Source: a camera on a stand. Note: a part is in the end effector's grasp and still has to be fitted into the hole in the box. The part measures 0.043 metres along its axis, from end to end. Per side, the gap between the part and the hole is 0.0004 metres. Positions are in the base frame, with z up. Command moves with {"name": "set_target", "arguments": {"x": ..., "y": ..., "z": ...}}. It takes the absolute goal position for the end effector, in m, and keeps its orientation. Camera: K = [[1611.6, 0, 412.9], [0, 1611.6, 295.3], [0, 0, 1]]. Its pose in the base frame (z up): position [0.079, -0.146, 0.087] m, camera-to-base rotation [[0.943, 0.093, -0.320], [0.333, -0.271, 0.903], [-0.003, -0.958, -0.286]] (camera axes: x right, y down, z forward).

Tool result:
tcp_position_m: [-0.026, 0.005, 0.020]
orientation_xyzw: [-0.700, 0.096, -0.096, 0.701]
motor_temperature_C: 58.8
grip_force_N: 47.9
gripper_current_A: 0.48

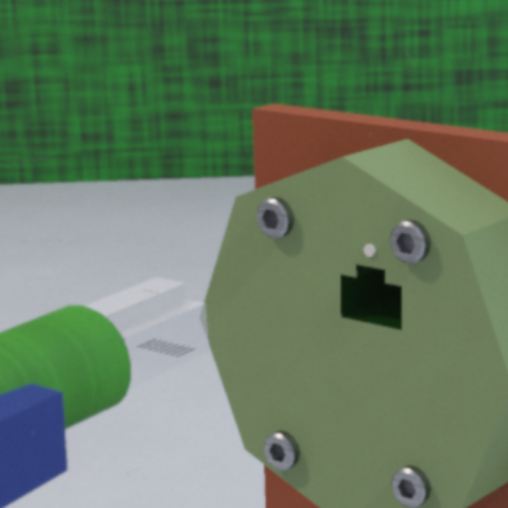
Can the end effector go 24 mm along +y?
{"name": "set_target", "arguments": {"x": -0.026, "y": 0.029, "z": 0.020}}
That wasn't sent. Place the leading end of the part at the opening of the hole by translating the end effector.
{"name": "set_target", "arguments": {"x": -0.019, "y": 0.058, "z": 0.008}}
